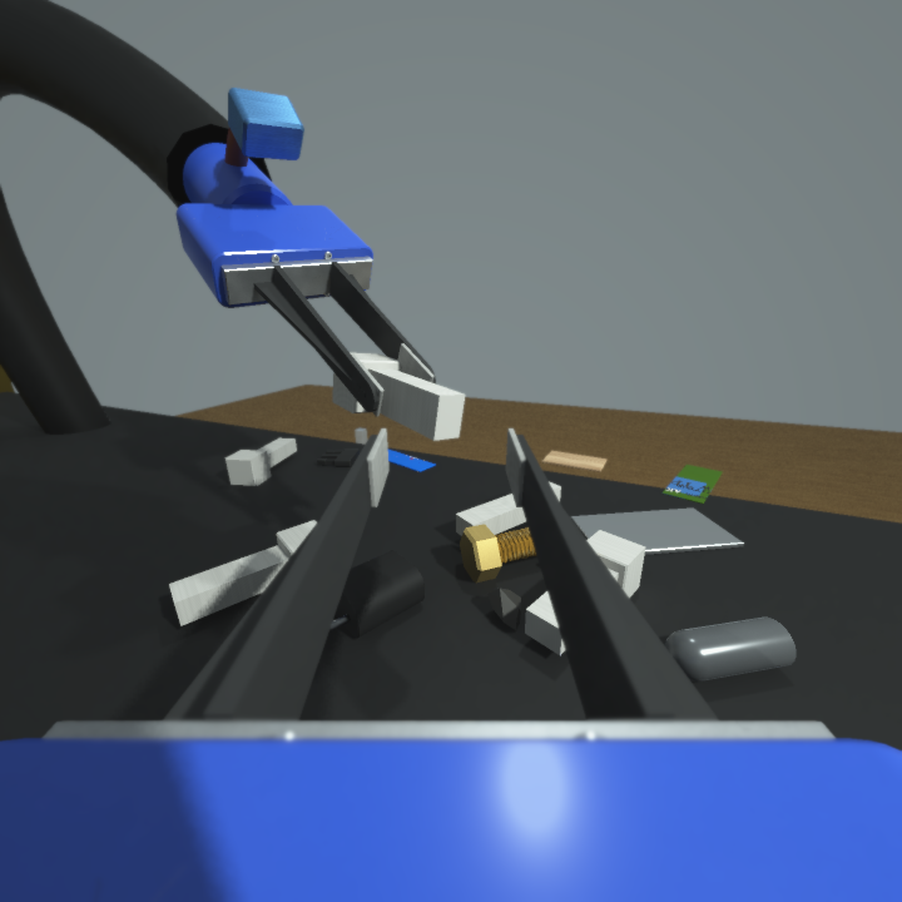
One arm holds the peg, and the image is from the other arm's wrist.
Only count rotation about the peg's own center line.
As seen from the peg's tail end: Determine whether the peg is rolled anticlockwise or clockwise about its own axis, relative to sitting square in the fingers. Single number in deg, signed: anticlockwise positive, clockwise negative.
13

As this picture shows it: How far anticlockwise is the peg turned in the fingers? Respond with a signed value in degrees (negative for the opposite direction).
-13

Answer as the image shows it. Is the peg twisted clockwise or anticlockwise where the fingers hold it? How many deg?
13° clockwise
